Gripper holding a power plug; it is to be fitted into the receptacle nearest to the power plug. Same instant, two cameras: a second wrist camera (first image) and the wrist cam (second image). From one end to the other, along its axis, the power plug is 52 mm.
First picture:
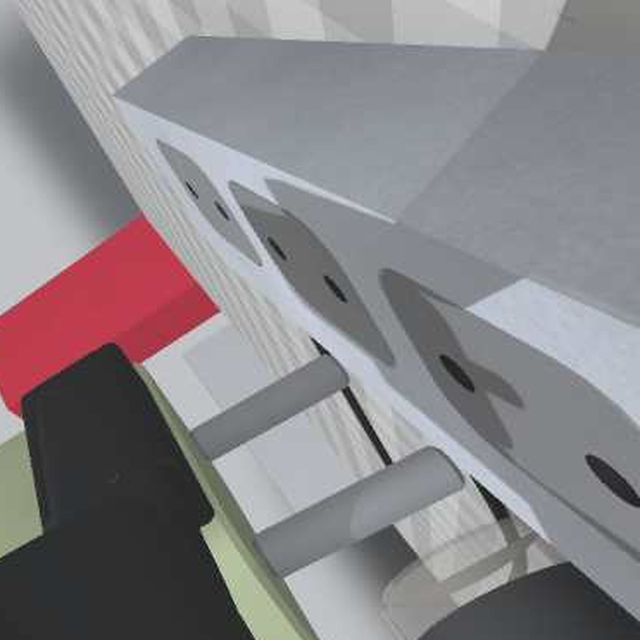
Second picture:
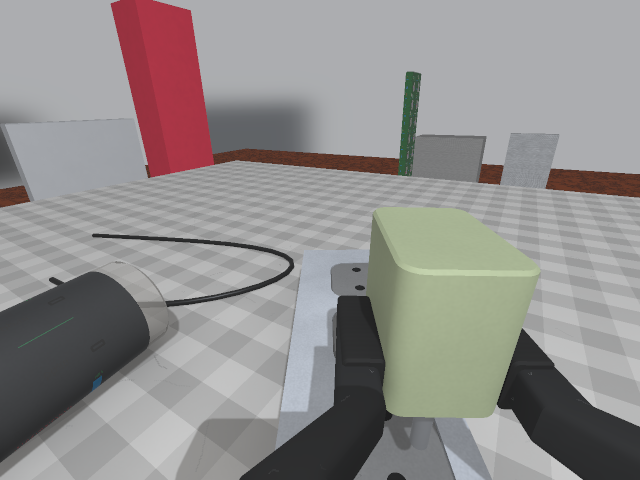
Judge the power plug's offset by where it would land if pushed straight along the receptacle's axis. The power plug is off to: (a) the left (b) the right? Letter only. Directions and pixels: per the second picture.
b

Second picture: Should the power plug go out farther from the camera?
No

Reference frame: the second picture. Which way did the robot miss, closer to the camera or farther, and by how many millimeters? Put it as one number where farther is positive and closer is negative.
+6 mm

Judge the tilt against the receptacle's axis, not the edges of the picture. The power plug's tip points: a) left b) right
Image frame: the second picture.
a
